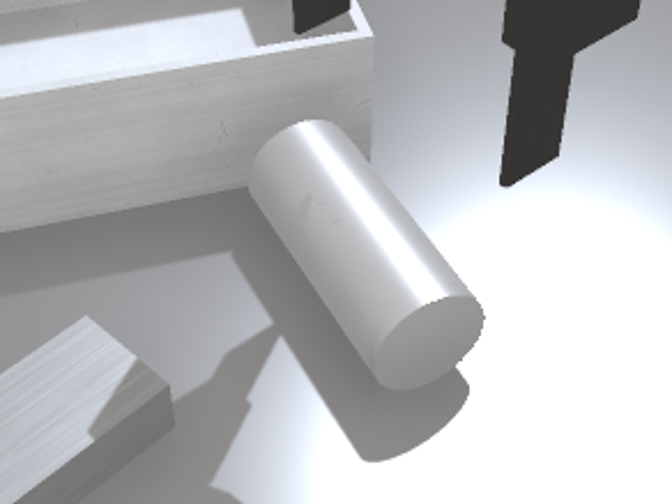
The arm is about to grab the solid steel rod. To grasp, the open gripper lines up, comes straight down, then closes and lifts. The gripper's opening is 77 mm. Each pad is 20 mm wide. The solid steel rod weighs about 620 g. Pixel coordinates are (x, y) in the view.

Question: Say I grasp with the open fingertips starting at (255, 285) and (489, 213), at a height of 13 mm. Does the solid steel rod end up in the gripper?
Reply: Yes
